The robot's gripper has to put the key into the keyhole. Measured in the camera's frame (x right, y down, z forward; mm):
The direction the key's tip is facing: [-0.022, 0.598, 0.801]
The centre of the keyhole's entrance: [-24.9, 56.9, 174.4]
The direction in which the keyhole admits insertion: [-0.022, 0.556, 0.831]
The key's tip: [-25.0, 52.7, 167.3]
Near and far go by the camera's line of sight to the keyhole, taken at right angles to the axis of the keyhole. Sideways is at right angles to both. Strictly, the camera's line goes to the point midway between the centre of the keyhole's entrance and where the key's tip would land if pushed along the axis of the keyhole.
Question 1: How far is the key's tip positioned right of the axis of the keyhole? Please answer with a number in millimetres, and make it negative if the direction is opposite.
-0.5
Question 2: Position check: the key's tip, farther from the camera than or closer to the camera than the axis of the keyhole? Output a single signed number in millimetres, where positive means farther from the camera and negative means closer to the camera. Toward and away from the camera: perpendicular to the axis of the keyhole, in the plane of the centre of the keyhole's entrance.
-0.3
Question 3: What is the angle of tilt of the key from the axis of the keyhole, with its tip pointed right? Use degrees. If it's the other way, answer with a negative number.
-1.2
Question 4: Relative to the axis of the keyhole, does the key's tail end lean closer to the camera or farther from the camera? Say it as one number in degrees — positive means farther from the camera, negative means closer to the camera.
+2.7
